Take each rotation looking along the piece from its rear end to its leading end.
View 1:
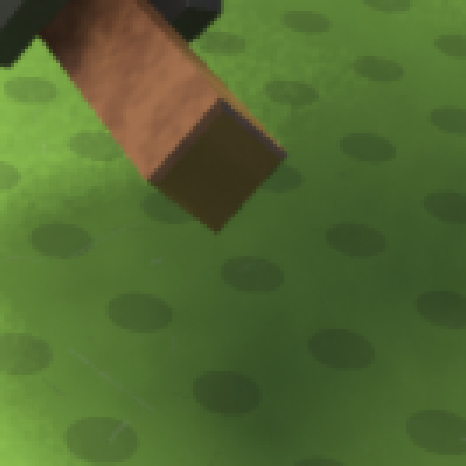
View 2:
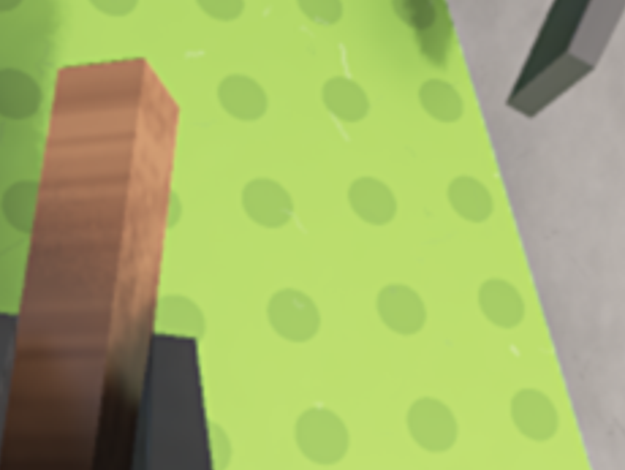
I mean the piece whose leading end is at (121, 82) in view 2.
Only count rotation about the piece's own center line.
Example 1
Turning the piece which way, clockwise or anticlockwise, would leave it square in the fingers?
Clockwise
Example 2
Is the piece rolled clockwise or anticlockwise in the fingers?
Anticlockwise
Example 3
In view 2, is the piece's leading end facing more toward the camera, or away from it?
Away
